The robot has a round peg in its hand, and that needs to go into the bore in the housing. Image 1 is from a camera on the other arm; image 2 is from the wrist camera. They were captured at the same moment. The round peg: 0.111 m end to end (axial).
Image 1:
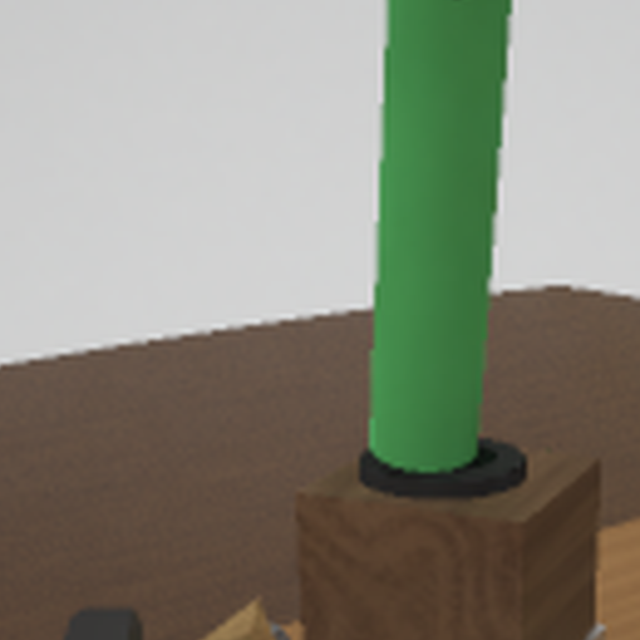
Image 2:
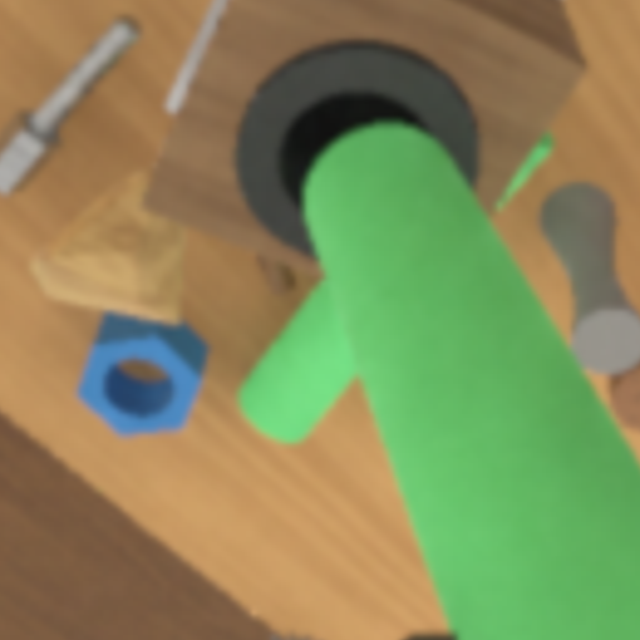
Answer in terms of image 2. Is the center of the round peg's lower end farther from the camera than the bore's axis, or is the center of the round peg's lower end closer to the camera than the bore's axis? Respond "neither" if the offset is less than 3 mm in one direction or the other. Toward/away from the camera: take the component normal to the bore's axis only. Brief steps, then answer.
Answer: Image 2: leading end at (381, 197), bore at (357, 163)
Image 1: leading end at (423, 446), bore at (442, 455)
Let g be the gap along the axis, d the offset away from image 2's camera, and s the offset to the right in image 2
s ≈ 4.0 mm
In image 2 it looks 5.0 mm out along the axis: 0.44 g + 0.9 d - 0.02 s = 5.0
In image 1 it looks 2.1 mm out along the axis: 0.96 g - 0.27 s = 2.1
Solving: g = 3.3 mm, d = 4.0 mm
Answer: farther
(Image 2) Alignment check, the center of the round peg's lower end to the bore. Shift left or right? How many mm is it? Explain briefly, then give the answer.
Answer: Leading end at (381, 197), bore at (357, 163)
Gap along the axis ≈ 3.3 mm
Pushed straight in, it lands at (382, 187)
Its miss has a component of 26.1 px right
Scale that way ≈ 6.61 px/mm
Offset = 26.1 / 6.61 = 3.9 mm
Answer: 3.9 mm left
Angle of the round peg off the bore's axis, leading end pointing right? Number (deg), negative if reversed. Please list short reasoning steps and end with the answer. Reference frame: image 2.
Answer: Leading end at (381, 197)
50 mm back along its center line: (466, 373)
If it were straight, that would be at (378, 398)
The difference has a component of 86.9 px right
At about 8.62 px/mm, that's 86.9 / 8.62 = 10.1 mm
Its tail end leans asin(10.1 / 50) = 12° that way, so its leading end points left
Answer: -12
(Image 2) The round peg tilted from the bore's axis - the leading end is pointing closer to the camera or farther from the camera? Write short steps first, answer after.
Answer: Leading end at (381, 197)
50 mm back along its center line: (466, 373)
If it were straight, that would be at (378, 398)
The difference has a component of 21.8 px closer to the camera
At about 6.9 px/mm, that's 21.8 / 6.9 = 3.2 mm
Its tail end leans asin(3.2 / 50) = 4° that way, so its leading end points farther from the camera
Answer: farther
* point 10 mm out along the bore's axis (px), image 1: (442, 411)
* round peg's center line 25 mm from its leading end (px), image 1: (429, 339)
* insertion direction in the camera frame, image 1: [0.01, 0.94, 0.35]
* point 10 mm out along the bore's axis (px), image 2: (355, 193)
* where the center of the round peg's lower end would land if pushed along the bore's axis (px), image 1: (423, 460)
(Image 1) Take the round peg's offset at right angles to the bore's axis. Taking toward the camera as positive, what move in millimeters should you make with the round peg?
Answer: -3.9 mm
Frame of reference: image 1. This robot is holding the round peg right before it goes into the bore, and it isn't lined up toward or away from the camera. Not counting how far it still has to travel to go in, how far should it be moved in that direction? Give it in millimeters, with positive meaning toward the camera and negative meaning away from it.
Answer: -3.9 mm
